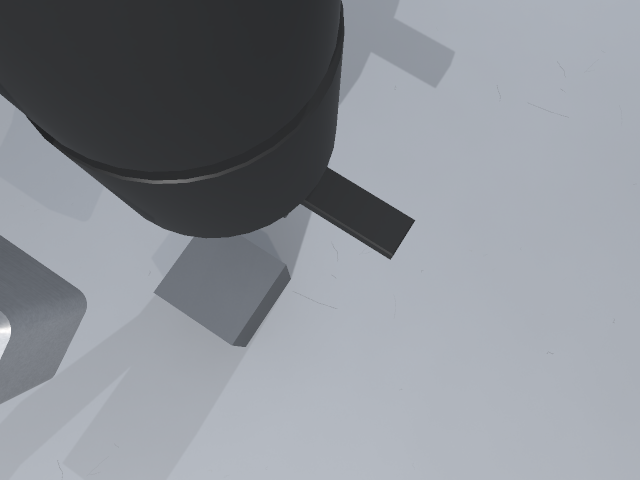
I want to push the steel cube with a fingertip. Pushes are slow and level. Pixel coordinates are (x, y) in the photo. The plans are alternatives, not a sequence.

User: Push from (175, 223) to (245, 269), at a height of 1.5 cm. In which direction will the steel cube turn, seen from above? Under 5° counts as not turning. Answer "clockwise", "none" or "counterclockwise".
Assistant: clockwise

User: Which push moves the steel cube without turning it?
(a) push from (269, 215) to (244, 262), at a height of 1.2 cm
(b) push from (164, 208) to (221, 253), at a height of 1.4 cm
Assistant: (a)

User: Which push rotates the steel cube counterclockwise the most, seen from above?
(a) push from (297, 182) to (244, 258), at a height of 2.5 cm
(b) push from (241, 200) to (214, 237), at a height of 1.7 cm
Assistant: (b)
